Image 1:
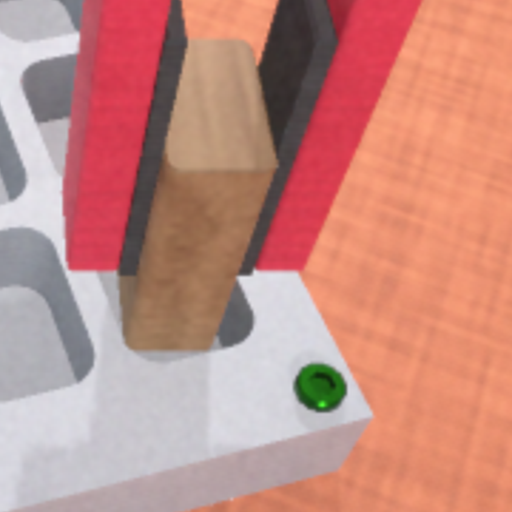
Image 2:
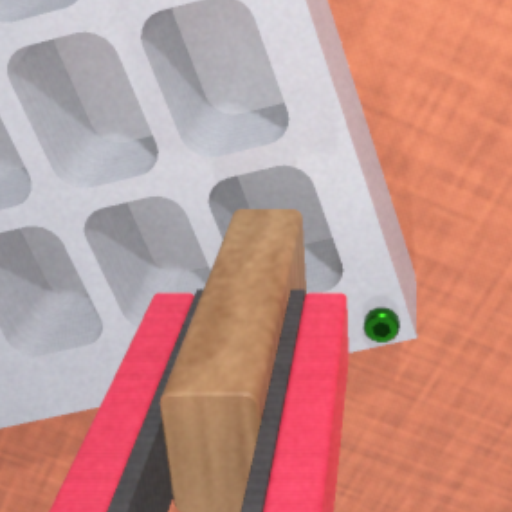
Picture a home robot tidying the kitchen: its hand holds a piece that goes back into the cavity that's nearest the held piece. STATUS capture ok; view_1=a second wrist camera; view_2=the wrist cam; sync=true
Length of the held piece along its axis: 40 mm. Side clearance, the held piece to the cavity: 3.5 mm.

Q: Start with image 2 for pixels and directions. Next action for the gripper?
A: Twist the piece 15° counterclockwise, as seen from its back end. Move the piece 3.7 mm closer to the camera. Then guide it straight in.

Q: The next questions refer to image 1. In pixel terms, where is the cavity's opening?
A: (165, 273)

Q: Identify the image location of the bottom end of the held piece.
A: (161, 289)

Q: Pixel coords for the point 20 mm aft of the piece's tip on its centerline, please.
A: (183, 206)

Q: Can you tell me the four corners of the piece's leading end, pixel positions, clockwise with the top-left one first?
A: (112, 230), (196, 231), (214, 353), (124, 353)

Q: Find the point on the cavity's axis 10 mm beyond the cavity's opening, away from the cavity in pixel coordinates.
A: (176, 234)

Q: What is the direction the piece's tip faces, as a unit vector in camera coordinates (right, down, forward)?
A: [0.00, 0.59, 0.81]

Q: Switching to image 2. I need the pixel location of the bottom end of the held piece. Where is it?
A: (270, 257)

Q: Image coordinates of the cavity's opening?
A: (277, 236)

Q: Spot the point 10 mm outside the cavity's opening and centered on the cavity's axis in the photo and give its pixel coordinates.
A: (266, 273)

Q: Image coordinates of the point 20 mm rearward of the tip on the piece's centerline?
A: (247, 339)

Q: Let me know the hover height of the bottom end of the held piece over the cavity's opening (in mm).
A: 1.2

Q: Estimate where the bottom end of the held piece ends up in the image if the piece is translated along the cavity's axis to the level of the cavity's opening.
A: (271, 253)

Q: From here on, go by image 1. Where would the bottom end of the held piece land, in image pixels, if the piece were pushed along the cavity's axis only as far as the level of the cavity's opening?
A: (160, 294)
